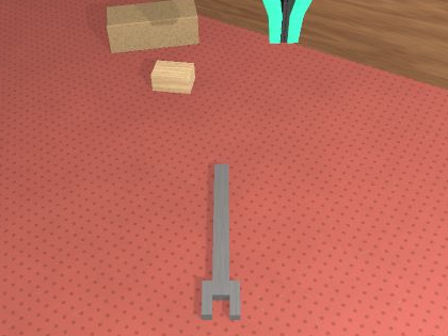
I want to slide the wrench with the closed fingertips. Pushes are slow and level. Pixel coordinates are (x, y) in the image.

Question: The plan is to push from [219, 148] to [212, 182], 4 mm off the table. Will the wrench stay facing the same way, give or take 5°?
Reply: Yes
